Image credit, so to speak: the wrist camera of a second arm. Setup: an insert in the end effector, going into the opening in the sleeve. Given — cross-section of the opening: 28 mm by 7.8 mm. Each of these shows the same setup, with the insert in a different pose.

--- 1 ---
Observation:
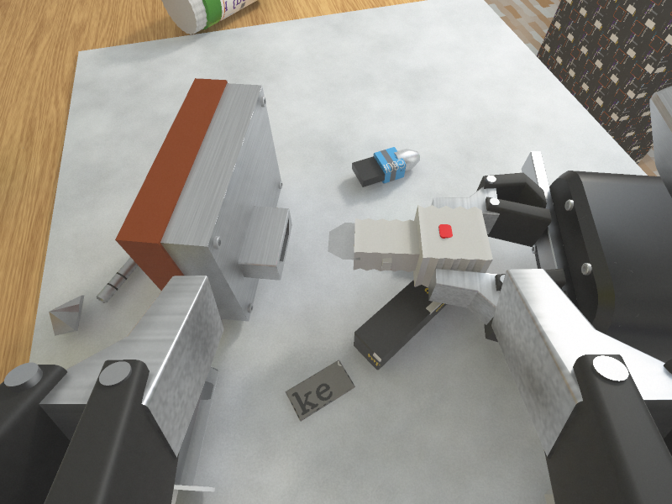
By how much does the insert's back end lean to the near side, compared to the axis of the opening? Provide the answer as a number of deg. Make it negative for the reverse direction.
-2
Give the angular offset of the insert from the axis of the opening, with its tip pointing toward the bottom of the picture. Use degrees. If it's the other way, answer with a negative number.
3
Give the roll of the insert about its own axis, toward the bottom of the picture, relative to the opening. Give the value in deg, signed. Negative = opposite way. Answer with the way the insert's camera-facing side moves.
-4
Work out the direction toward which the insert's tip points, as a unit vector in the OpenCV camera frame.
[-1.00, -0.04, 0.03]

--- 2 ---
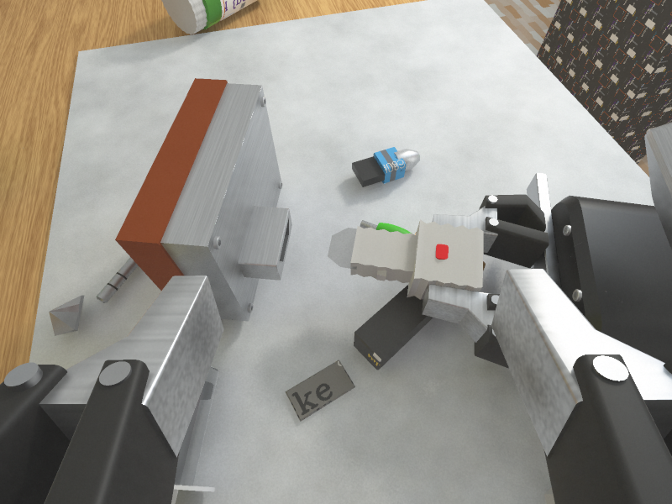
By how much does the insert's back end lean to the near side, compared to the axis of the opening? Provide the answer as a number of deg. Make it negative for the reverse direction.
3
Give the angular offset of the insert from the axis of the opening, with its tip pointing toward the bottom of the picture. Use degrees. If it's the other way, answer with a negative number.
-4
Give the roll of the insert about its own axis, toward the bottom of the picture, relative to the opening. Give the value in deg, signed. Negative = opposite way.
5
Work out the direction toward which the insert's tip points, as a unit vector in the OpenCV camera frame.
[-0.98, -0.15, 0.10]
